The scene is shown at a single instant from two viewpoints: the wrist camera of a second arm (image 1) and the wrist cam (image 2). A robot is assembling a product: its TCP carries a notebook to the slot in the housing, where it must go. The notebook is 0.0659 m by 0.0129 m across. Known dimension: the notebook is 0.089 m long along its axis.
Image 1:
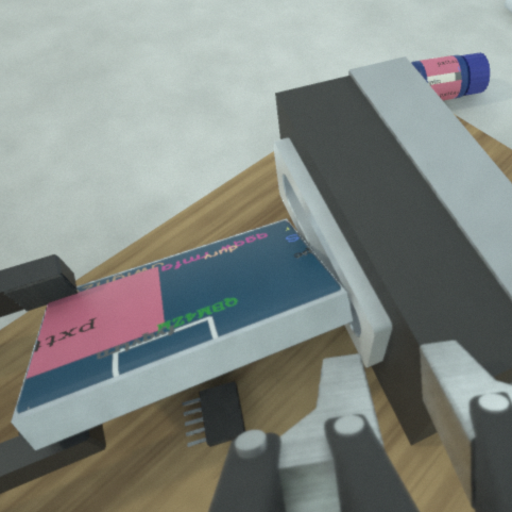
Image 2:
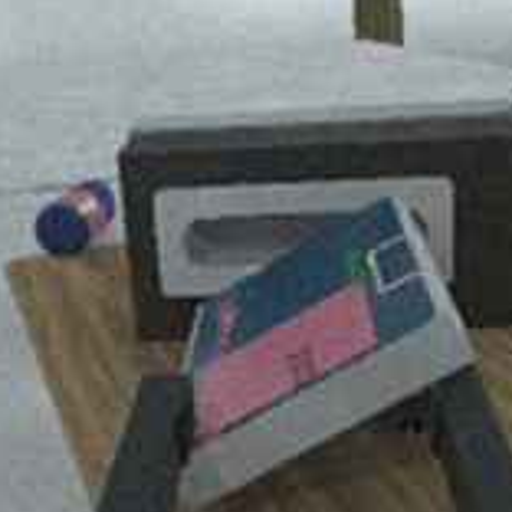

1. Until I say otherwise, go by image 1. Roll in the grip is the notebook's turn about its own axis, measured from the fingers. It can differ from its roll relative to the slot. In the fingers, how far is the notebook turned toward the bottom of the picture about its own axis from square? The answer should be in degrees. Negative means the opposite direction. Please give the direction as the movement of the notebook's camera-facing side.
-29
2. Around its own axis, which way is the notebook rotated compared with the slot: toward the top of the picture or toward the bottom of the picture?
up
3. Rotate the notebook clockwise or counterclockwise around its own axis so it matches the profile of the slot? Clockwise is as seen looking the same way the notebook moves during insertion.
clockwise
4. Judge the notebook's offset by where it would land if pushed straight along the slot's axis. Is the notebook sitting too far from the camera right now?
Yes
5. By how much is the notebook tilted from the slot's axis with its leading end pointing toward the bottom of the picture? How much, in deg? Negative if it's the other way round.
0
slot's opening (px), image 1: (317, 250)
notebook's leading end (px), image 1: (314, 262)
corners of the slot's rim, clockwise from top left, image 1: (281, 167), (361, 321), (358, 342), (284, 195)
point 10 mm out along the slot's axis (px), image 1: (290, 259)
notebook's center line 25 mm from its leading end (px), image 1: (247, 285)
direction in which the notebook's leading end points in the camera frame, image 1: [0.90, -0.34, 0.28]
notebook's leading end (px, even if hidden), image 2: (304, 267)
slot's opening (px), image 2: (304, 240)
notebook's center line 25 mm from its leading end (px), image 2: (305, 298)
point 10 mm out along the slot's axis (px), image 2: (305, 251)
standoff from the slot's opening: 1.3 mm
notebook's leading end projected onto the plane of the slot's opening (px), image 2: (304, 265)
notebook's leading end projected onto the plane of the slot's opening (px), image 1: (317, 260)
